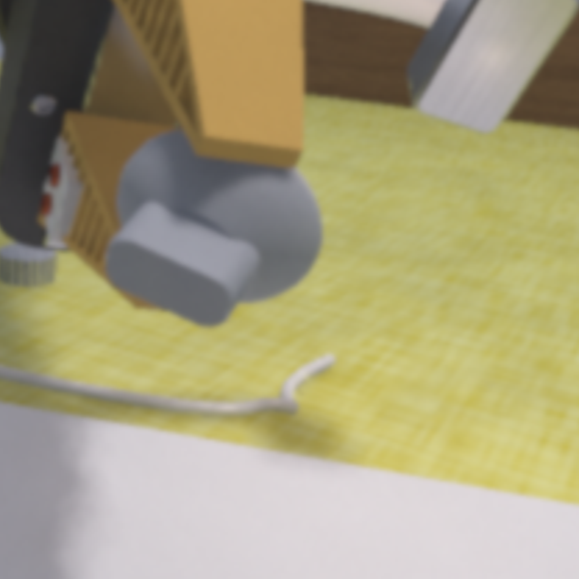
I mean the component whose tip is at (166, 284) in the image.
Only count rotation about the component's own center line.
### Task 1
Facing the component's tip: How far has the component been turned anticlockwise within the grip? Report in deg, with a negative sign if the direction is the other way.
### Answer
4
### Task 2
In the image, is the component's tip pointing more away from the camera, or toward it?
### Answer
Toward
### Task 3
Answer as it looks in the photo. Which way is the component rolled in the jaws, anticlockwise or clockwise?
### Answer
Anticlockwise
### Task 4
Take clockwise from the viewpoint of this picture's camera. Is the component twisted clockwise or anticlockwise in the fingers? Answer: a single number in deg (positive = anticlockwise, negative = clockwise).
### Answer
4
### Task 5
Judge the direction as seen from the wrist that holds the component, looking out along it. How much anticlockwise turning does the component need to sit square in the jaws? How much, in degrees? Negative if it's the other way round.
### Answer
4
